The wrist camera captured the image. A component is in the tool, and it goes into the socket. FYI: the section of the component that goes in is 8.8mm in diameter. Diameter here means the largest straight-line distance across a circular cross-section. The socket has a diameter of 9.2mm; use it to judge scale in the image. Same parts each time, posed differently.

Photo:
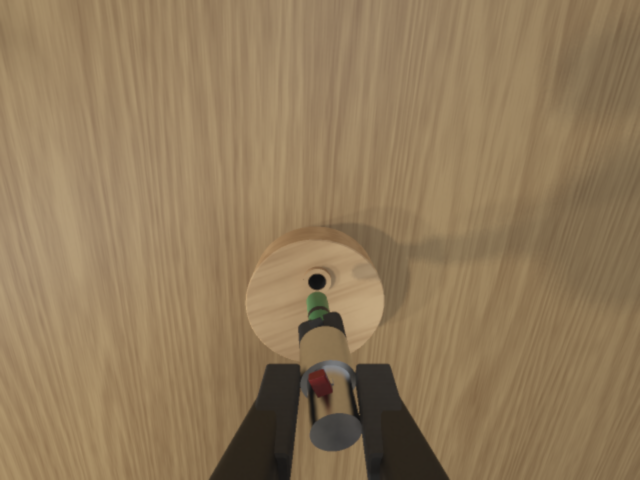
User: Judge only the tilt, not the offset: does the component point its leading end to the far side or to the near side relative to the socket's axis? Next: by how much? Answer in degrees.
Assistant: 2° to the near side

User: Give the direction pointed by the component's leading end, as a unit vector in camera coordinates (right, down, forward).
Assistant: [-0.10, -0.33, 0.94]

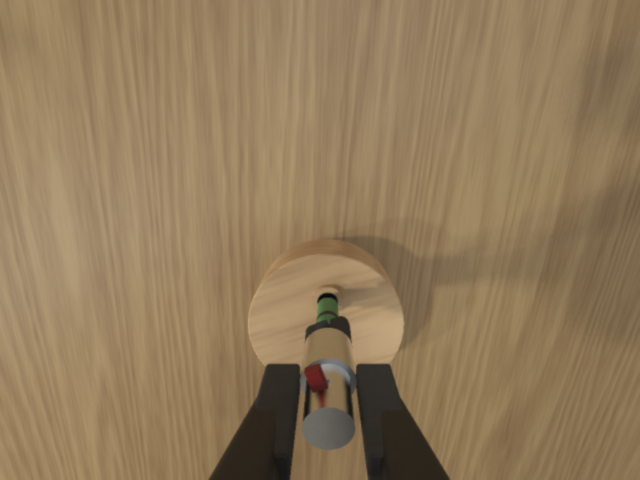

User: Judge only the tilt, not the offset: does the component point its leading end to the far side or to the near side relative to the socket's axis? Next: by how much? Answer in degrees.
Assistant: 0°

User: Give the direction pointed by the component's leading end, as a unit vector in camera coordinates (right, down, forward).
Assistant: [0.01, -0.26, 0.96]

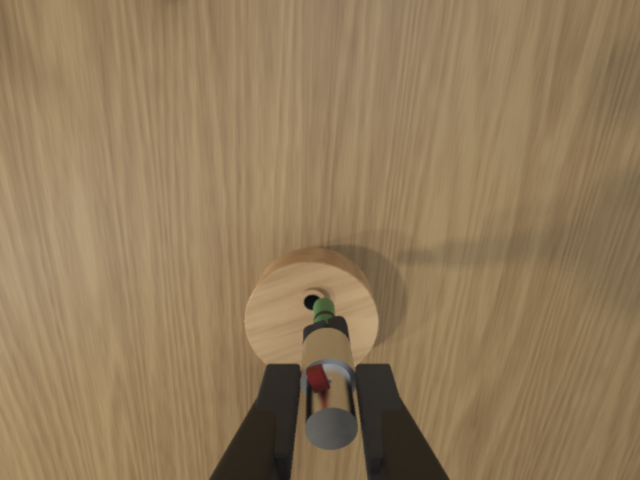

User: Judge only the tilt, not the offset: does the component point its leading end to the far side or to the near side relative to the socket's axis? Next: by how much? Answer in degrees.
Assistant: 0°

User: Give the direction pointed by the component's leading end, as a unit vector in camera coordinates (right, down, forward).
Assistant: [-0.03, -0.26, 0.96]

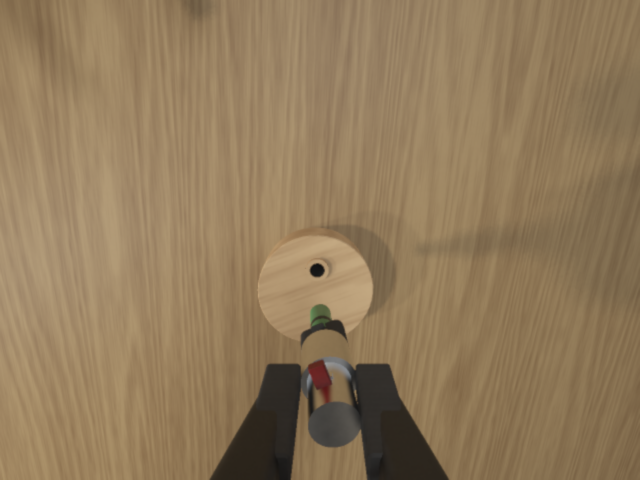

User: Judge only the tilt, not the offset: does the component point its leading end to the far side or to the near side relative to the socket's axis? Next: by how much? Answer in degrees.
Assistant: 2° to the far side

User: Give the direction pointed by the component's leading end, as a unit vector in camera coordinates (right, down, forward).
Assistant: [-0.07, -0.19, 0.98]

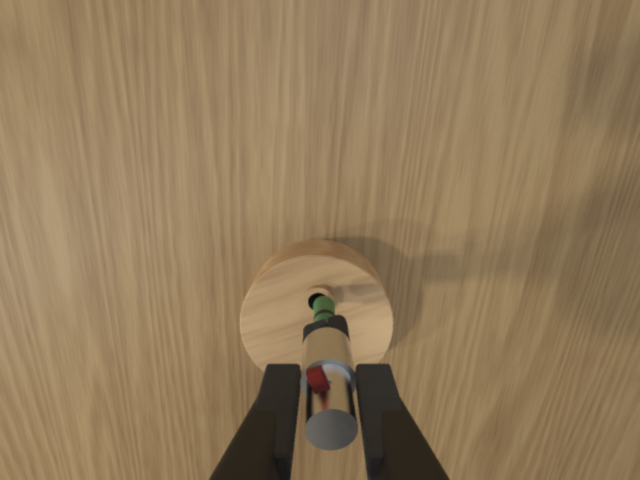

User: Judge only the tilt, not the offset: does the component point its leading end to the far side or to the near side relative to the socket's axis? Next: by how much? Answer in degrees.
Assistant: 1° to the near side

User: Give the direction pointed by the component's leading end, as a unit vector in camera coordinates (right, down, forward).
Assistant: [-0.03, -0.28, 0.96]
